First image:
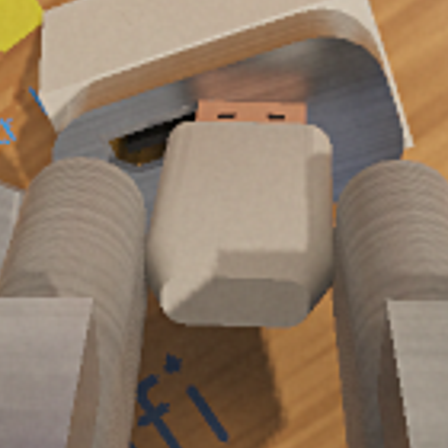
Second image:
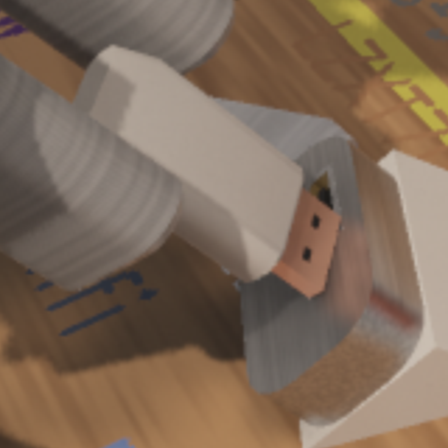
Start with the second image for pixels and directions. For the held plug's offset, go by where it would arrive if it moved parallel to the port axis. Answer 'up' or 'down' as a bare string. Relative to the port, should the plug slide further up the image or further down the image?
up
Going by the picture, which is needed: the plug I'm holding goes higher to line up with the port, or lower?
higher
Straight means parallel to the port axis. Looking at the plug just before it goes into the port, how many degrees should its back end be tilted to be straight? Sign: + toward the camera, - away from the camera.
+2.7°
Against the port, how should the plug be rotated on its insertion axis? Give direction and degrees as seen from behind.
Anticlockwise 20.0°
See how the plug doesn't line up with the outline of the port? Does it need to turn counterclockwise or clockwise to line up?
counterclockwise
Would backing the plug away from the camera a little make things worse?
No
